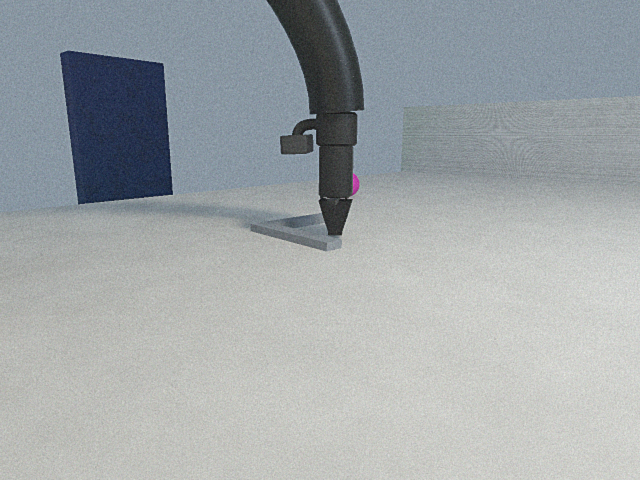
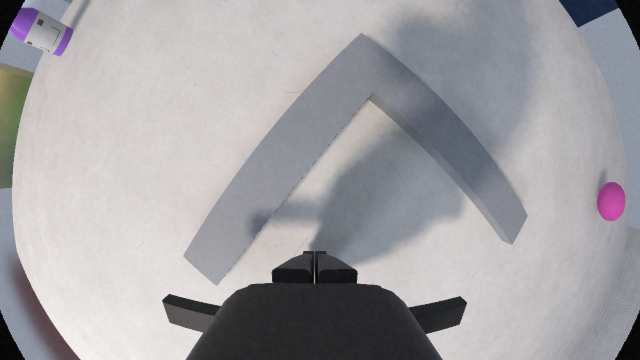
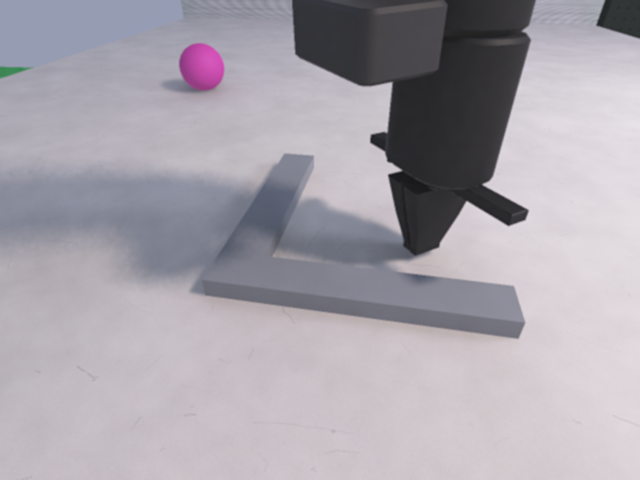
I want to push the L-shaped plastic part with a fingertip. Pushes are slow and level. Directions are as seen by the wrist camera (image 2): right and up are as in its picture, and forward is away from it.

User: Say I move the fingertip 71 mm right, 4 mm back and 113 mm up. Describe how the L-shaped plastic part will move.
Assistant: It slides along with almost no turn.
